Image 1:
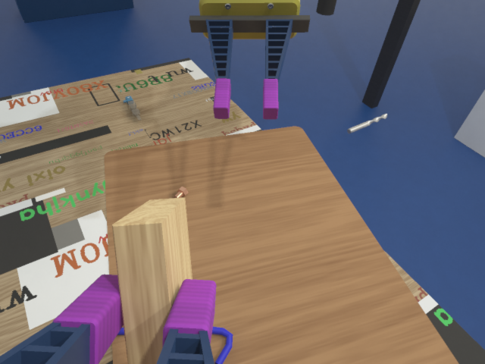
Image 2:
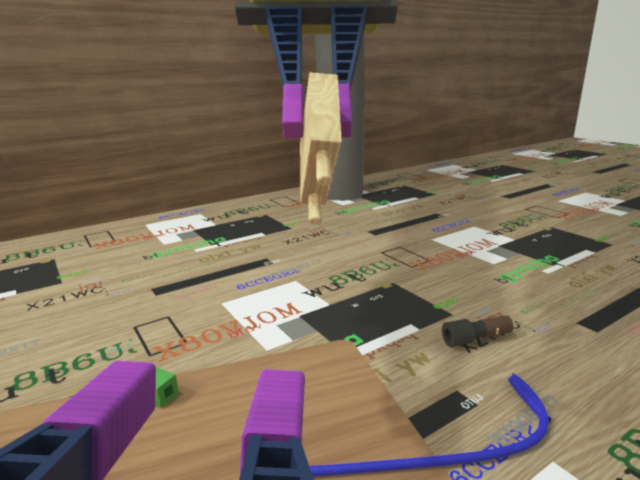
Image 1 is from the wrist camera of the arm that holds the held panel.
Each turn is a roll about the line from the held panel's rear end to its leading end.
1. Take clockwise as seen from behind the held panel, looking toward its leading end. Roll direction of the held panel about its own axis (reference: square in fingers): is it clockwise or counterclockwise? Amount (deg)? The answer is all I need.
counterclockwise, 7.6°
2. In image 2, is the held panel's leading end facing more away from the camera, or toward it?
toward
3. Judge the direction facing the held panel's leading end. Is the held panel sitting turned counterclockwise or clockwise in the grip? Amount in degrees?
clockwise, 7.6°
